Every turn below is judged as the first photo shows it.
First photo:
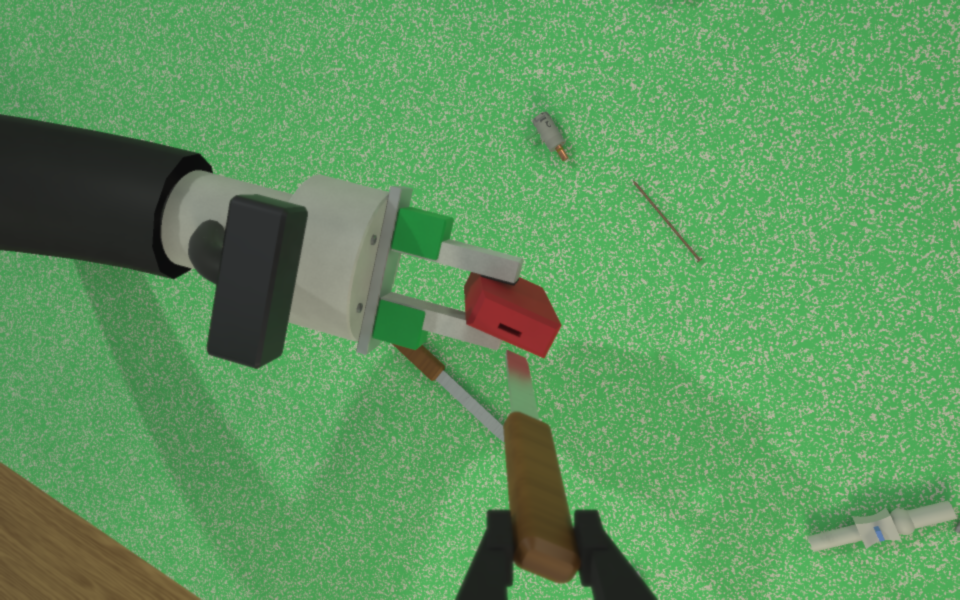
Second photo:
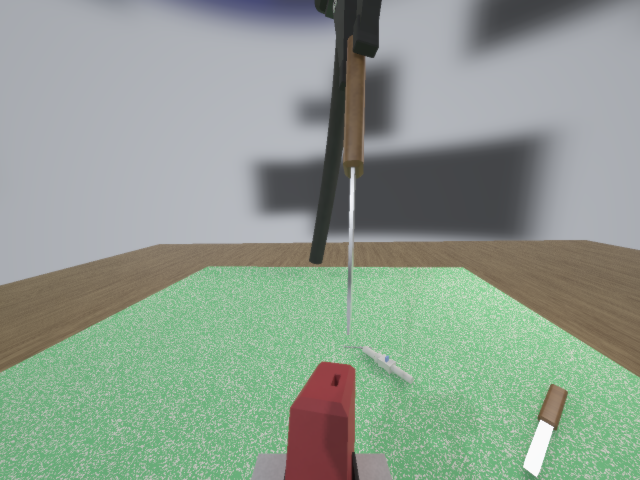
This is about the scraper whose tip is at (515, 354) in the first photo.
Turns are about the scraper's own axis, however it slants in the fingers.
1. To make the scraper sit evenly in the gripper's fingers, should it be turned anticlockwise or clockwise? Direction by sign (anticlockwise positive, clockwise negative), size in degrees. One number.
25.1
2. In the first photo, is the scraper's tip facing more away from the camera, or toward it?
away
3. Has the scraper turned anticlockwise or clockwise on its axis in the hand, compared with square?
clockwise
